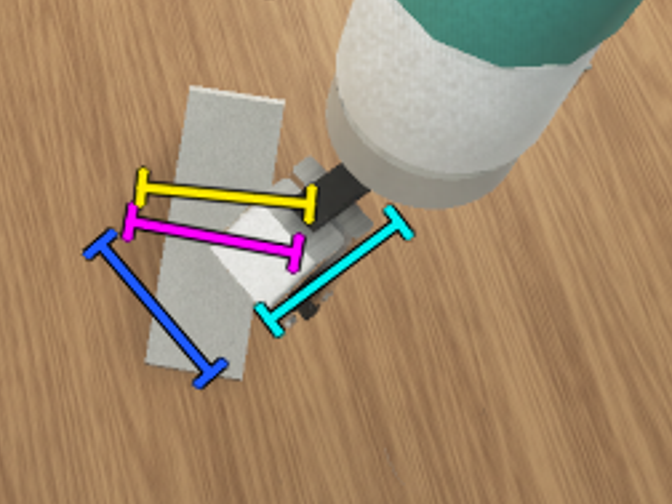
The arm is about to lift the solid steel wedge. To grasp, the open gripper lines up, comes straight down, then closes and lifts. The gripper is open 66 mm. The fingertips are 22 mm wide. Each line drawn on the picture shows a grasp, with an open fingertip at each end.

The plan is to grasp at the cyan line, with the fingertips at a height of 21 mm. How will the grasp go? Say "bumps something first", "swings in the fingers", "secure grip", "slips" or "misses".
misses
